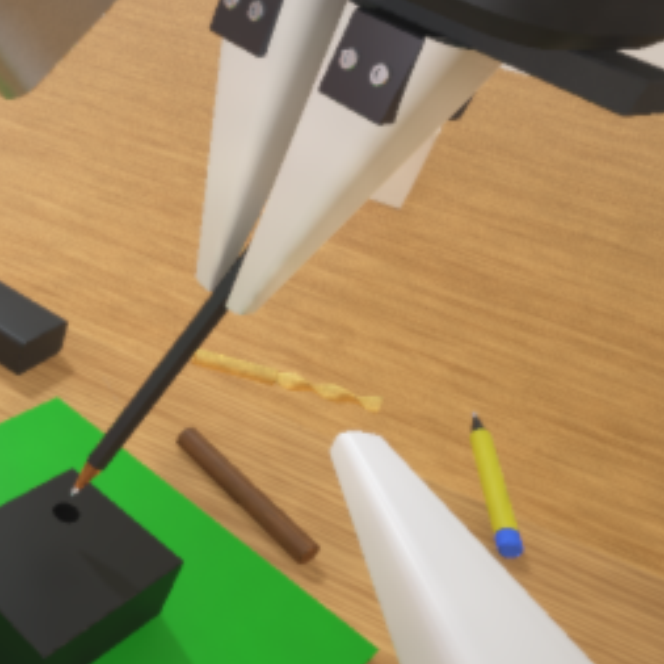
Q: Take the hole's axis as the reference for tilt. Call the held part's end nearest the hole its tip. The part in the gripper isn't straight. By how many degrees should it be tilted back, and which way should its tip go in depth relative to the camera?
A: 15°, tip away from the camera
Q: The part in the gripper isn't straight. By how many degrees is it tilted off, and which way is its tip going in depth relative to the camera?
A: 15°, tip toward the camera
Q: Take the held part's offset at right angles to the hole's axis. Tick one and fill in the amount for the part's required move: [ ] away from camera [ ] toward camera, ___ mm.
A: Away from camera, 4.4 mm
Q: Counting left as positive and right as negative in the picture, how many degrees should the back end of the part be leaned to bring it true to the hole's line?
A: 18°
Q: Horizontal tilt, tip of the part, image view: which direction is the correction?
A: Right
